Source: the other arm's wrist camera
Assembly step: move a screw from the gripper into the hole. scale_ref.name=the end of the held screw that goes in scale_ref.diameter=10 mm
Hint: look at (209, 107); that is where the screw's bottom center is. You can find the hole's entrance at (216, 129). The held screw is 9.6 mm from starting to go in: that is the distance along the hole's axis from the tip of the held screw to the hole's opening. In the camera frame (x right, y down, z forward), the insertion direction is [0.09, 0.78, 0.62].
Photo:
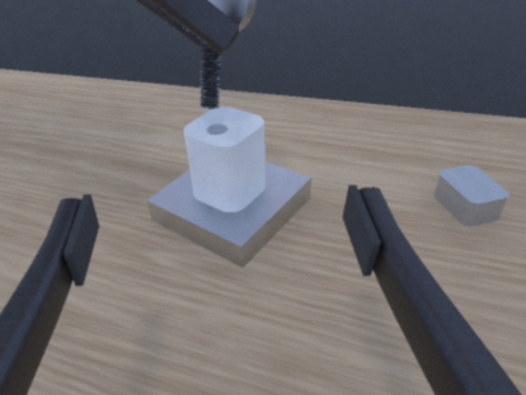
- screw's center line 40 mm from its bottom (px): (212, 18)
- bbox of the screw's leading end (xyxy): [199, 105, 219, 109]
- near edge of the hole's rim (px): (217, 134)
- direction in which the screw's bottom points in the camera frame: [-0.04, 0.93, 0.37]
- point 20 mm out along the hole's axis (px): (212, 91)
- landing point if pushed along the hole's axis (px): (211, 125)
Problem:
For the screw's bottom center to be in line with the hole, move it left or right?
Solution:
right
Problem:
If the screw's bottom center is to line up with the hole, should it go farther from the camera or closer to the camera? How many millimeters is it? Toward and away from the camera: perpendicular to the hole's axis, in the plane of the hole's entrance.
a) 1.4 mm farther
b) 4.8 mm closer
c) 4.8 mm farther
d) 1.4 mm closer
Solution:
b
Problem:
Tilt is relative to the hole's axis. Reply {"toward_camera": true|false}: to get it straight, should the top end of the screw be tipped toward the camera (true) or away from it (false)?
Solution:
{"toward_camera": true}
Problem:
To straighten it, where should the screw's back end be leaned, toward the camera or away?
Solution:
It should be leaned toward the camera.
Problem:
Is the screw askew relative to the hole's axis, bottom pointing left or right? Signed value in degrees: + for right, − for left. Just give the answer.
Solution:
-8.2
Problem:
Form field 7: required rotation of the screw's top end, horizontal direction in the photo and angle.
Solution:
Left, 8.2°
